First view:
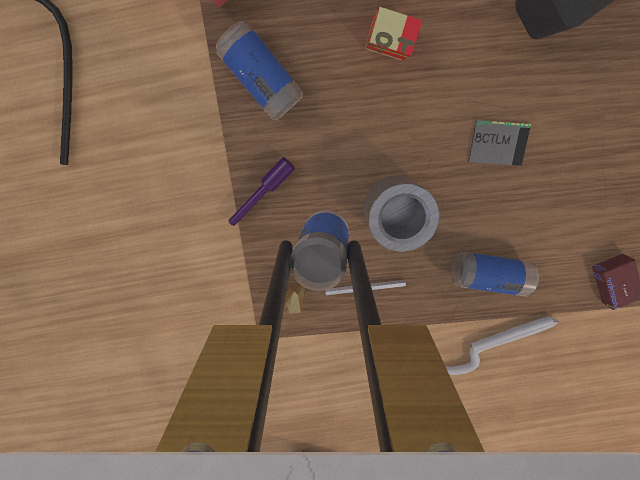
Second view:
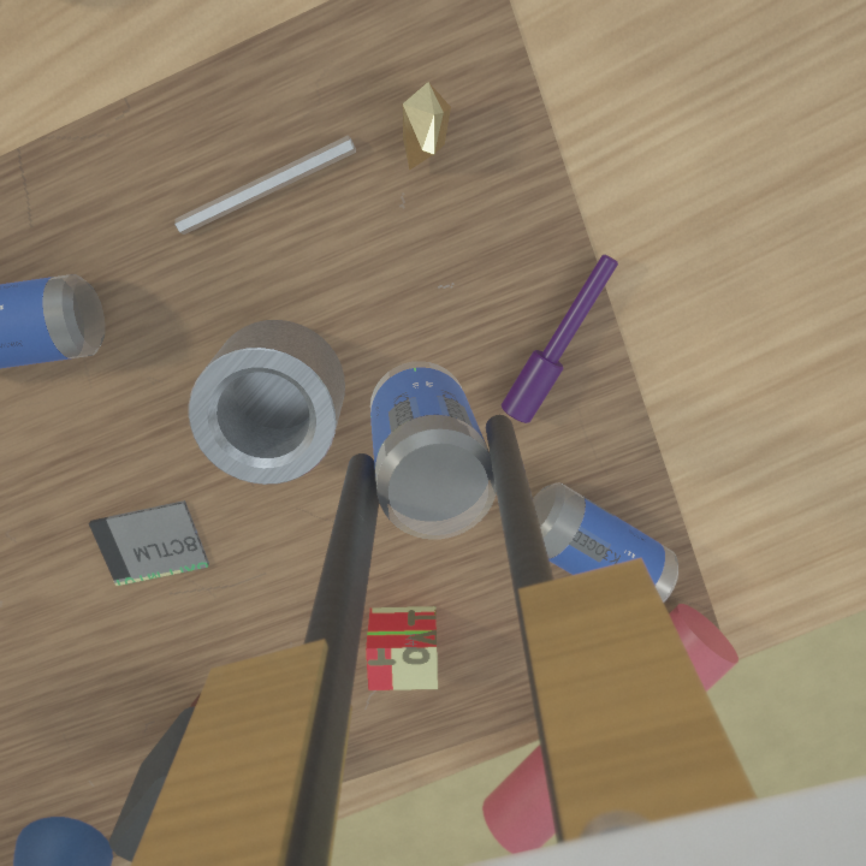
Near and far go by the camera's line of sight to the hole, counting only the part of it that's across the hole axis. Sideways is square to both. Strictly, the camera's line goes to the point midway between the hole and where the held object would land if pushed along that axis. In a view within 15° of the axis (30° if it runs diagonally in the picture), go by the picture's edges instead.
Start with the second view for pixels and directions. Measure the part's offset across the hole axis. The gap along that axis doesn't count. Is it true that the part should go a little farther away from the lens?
Yes
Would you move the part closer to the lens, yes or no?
No
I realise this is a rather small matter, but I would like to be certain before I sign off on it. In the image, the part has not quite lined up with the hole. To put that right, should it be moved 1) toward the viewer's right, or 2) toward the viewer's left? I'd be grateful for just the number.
2
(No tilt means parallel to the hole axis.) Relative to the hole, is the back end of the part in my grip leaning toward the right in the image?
Yes
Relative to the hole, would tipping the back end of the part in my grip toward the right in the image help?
No
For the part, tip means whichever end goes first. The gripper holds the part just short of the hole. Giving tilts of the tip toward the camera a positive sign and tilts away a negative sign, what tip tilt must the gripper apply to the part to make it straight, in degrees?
+3°
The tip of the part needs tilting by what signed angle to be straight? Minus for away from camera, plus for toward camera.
+3°
